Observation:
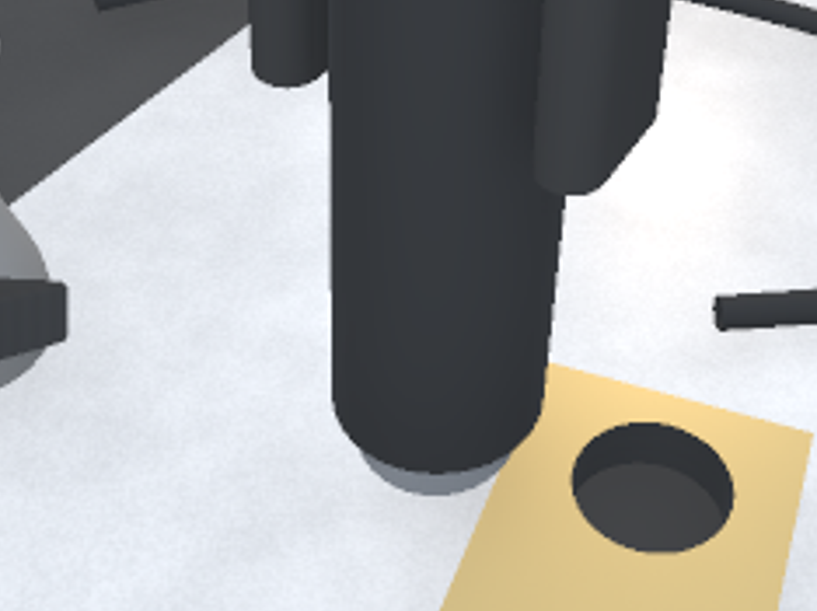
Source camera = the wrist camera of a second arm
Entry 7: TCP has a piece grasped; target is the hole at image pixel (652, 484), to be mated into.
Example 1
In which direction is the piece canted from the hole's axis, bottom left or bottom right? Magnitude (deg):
0°
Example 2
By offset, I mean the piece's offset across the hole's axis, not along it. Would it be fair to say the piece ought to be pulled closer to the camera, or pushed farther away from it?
pulled
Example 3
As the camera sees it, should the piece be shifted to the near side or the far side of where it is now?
the near side
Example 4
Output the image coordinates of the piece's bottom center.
(436, 434)
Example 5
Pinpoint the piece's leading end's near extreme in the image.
(425, 495)
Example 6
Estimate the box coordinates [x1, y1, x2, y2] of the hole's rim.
[571, 422, 734, 553]
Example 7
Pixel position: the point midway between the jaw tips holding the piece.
(454, 89)
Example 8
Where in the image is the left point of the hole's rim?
(571, 476)
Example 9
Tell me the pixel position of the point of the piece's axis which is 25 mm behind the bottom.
(443, 305)
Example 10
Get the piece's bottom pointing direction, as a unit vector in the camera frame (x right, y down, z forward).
[-0.10, 0.82, 0.56]
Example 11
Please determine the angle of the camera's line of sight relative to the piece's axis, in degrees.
41
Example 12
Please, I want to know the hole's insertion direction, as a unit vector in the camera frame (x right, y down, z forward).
[-0.09, 0.82, 0.56]
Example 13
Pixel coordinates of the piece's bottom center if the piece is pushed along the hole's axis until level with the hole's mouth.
(436, 443)
